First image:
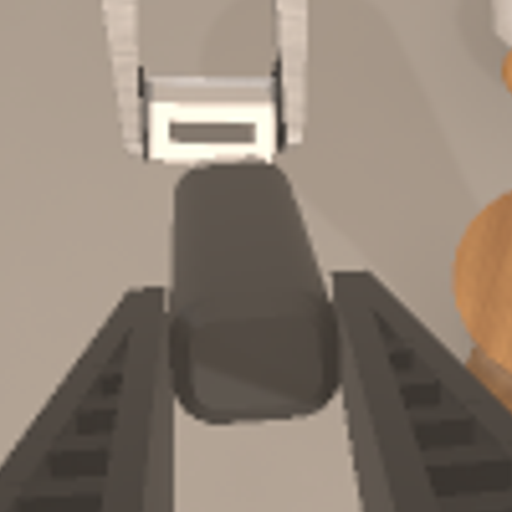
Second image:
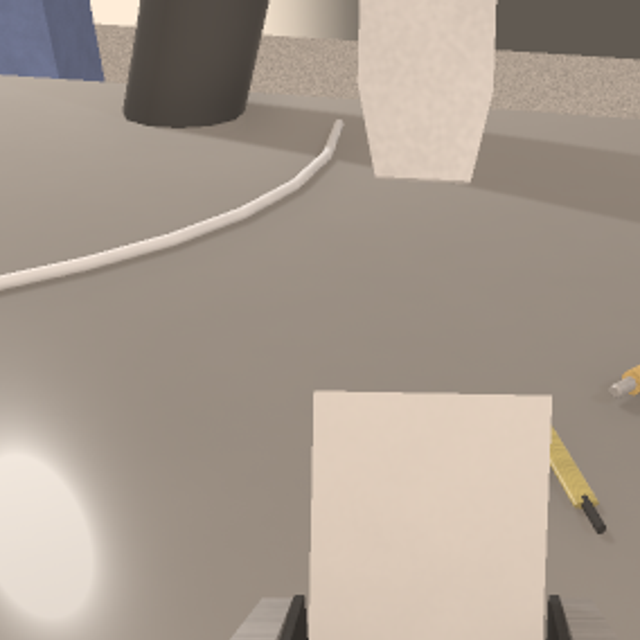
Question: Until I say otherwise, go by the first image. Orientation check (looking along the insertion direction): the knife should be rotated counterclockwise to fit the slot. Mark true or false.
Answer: False
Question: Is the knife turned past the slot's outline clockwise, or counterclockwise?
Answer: counterclockwise
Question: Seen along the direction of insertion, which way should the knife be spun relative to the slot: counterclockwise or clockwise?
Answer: It should be spun clockwise.
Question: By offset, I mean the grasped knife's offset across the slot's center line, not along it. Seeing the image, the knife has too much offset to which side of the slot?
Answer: The right
